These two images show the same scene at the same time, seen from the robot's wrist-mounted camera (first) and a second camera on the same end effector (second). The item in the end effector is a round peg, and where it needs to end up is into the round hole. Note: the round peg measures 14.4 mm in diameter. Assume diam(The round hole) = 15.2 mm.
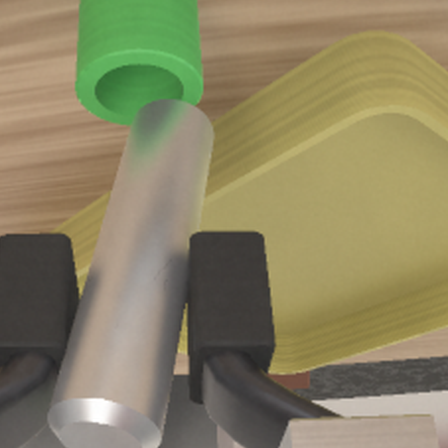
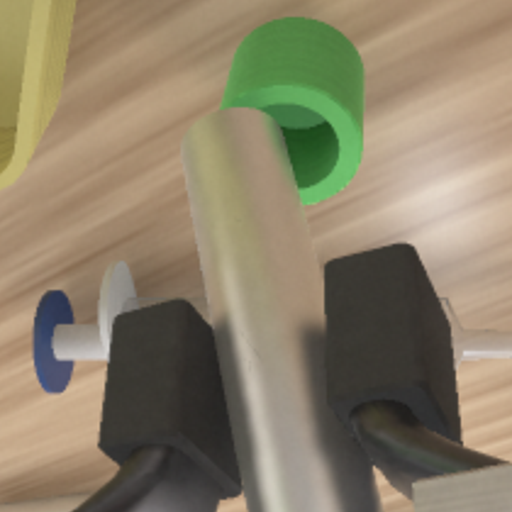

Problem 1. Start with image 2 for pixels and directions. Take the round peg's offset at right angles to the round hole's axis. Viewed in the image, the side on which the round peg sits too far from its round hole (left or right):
Left
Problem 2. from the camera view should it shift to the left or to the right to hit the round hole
to the right
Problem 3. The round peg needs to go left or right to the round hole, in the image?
Right
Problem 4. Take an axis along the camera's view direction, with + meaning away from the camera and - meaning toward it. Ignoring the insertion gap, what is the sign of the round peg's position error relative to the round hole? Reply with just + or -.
-
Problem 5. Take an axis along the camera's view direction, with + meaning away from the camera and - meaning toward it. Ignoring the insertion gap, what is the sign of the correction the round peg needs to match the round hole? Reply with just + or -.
+
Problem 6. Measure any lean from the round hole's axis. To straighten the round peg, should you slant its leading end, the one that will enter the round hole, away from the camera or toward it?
away
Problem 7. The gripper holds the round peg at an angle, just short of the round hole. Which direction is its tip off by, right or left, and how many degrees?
Left, 18 degrees
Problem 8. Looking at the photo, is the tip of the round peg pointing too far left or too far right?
It's pointing too far left.
